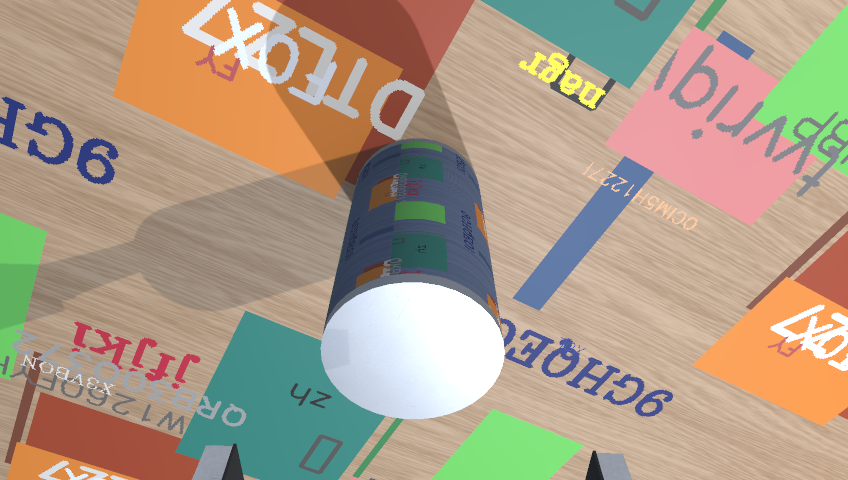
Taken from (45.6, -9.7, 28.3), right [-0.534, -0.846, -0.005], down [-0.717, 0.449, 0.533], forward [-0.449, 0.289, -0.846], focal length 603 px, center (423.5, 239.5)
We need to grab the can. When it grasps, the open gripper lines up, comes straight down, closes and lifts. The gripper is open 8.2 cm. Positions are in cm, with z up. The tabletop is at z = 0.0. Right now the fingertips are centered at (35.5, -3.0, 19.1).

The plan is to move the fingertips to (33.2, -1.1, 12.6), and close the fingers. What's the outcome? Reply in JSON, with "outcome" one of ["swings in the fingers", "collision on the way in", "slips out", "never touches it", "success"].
{"outcome": "never touches it"}

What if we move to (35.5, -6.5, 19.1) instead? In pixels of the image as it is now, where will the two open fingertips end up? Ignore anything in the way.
(362, 410) and (734, 417)
